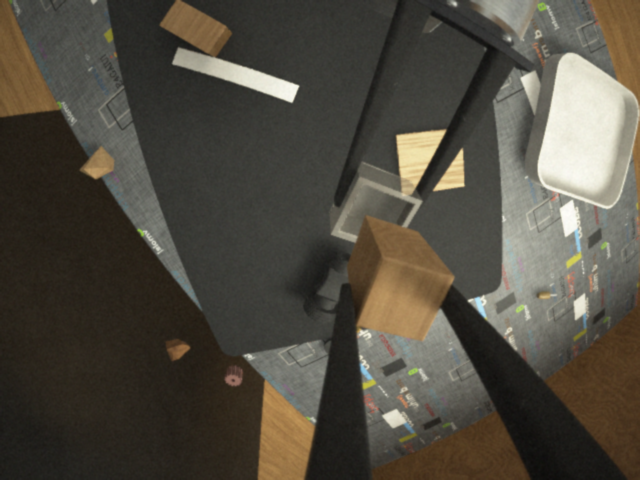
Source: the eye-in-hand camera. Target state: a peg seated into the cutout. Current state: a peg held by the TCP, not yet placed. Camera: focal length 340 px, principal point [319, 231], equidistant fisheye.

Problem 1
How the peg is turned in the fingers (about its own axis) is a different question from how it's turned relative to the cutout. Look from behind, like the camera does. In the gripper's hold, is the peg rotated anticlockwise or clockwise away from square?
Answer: It's rotated clockwise by 23 degrees.
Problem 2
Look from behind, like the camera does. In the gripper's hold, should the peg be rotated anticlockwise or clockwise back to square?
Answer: It should be rotated anticlockwise by 23 degrees.
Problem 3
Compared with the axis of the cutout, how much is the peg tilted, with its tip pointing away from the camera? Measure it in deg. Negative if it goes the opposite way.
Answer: 17
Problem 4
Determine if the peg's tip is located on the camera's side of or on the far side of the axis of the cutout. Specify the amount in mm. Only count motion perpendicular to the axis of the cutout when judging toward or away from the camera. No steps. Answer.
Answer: 2 mm to the far side
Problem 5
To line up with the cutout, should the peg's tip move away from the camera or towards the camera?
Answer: Towards
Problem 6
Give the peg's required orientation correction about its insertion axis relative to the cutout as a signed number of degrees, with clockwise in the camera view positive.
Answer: 5°
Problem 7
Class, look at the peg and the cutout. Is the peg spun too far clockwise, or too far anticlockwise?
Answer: anticlockwise
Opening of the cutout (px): [376, 218]
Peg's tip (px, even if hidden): [382, 248]
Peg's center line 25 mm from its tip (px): [390, 267]
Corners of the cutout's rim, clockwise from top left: [363, 185], [413, 204], [387, 247], [339, 231]
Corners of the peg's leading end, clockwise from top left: [366, 216], [415, 232], [396, 278], [348, 264]
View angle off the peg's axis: 22°
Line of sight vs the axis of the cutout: 33°
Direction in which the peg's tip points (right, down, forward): [0.03, -0.29, 0.96]
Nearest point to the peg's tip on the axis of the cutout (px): [383, 245]
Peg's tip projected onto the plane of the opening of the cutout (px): [374, 221]
